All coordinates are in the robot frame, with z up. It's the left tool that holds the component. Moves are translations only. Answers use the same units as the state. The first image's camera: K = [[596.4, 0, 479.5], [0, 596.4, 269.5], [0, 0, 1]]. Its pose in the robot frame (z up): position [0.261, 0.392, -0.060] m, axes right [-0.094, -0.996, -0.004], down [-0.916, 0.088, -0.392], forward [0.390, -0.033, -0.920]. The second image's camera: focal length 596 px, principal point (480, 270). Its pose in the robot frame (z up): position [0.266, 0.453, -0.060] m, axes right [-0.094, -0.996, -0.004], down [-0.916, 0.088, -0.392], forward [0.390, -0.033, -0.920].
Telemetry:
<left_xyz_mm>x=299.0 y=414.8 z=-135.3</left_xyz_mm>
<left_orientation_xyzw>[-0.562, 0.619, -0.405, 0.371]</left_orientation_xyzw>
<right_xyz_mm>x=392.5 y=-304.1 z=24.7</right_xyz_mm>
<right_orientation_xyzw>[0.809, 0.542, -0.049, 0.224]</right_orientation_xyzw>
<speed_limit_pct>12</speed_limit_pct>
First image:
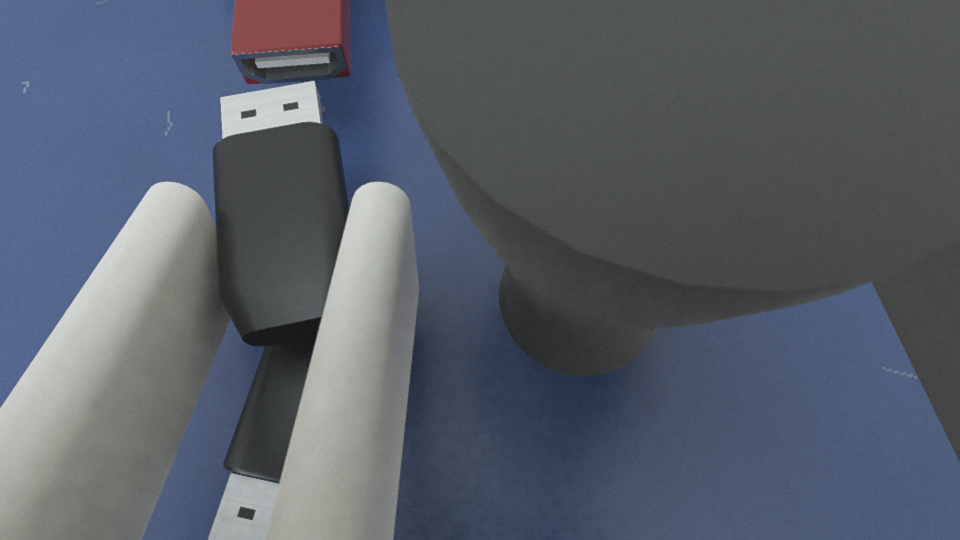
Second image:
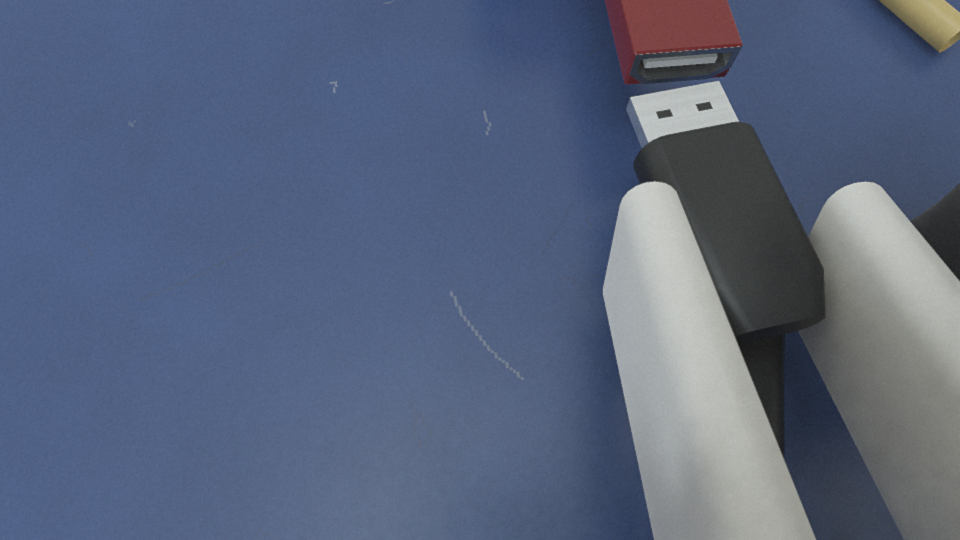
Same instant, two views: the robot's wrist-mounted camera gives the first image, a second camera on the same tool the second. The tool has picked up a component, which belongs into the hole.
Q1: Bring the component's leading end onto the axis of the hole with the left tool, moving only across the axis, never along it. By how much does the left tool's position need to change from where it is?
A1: x=0.0 y=-3.0 z=0.5
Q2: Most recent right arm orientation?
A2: [0.809, 0.542, -0.049, 0.224]
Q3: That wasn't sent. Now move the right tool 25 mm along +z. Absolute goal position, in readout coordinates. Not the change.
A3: x=392.5 y=-304.1 z=49.7
